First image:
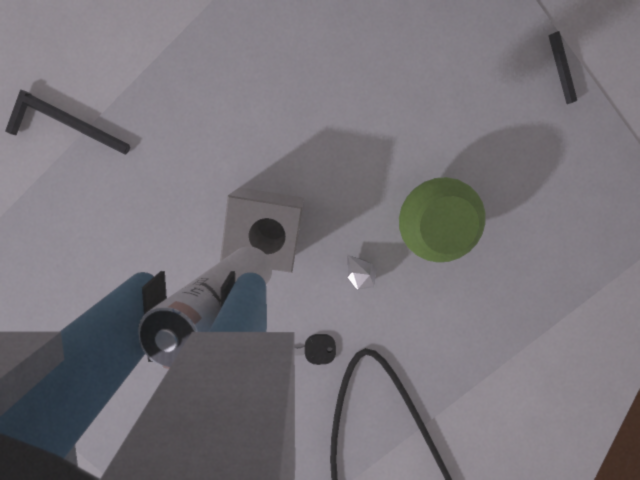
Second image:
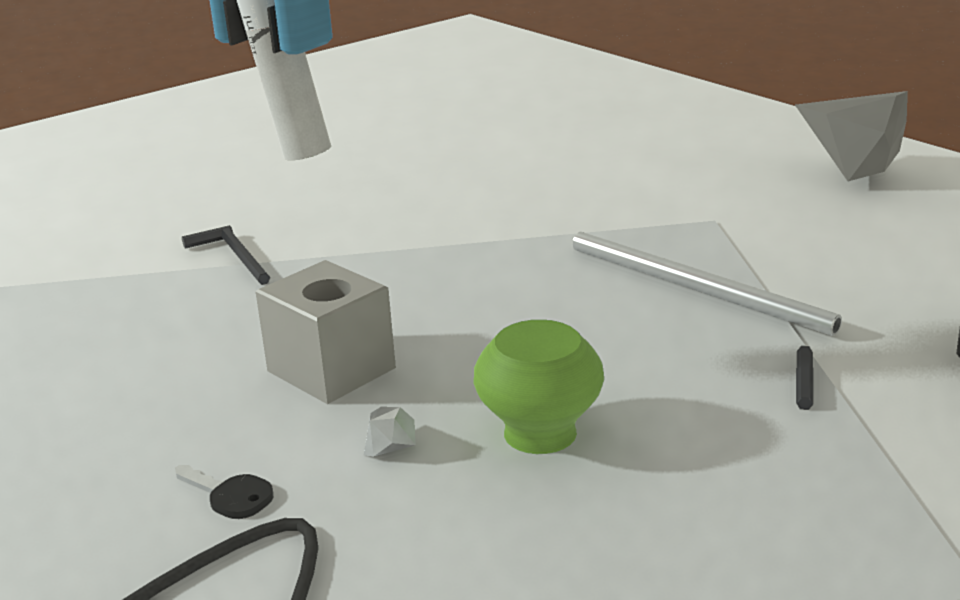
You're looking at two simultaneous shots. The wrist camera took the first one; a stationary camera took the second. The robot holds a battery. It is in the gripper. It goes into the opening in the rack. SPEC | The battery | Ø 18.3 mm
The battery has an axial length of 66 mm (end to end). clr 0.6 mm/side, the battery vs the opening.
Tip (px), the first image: (250, 268)
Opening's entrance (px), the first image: (267, 236)
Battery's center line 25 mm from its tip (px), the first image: (226, 289)
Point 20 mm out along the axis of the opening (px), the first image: (262, 245)
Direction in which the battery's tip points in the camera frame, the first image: [0.20, -0.23, 0.95]
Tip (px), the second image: (308, 152)
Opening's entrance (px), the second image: (326, 290)
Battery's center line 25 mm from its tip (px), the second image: (289, 88)
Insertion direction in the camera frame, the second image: [0.04, 0.88, 0.47]
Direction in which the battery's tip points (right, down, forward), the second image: [0.22, 0.91, 0.36]
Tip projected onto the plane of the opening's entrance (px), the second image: (324, 290)
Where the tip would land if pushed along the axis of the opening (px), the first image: (265, 237)
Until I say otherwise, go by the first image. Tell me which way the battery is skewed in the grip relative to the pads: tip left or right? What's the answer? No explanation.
Right
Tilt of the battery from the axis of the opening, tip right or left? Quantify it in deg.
12° right
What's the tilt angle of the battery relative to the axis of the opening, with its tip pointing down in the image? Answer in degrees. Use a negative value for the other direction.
-1
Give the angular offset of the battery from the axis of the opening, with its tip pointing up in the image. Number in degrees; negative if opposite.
+1
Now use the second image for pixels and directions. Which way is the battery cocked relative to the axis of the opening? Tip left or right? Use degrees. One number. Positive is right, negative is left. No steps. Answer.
+9
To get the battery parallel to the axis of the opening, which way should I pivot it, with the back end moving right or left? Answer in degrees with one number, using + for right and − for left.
+9
